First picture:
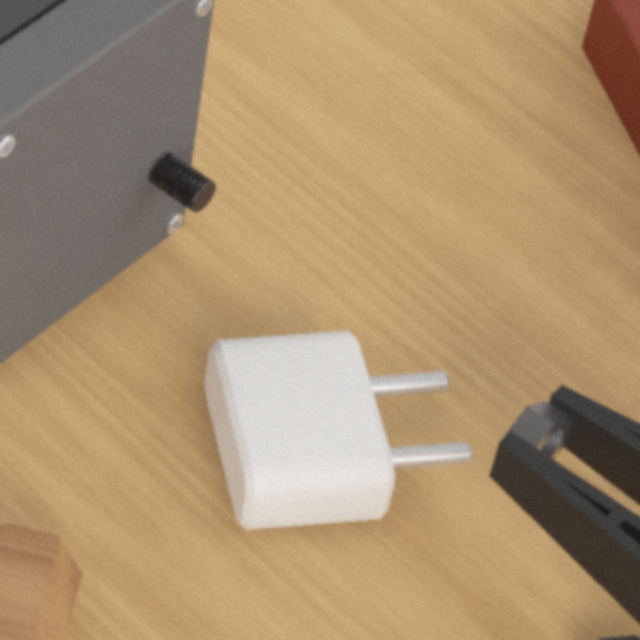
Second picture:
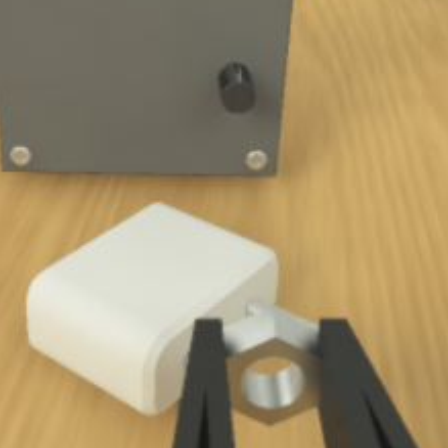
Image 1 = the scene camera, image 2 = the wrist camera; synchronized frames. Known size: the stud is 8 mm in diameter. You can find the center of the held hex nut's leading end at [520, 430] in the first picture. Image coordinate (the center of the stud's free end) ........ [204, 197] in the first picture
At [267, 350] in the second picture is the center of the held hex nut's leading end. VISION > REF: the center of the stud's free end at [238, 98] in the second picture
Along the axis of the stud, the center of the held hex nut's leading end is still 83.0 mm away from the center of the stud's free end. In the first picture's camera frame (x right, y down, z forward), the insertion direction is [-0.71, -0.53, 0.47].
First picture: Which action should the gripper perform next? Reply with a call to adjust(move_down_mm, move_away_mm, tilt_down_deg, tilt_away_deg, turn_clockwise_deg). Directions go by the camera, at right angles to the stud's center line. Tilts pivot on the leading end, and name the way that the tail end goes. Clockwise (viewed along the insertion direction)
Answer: adjust(-2.6, 0.3, 1, 3, 0)
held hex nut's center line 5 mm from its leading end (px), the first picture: [541, 443]
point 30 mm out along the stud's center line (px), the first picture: [317, 274]
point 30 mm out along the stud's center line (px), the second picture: [250, 161]
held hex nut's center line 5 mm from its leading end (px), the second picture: [270, 374]
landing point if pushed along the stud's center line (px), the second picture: [228, 104]
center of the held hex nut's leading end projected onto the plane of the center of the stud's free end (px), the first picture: [196, 207]
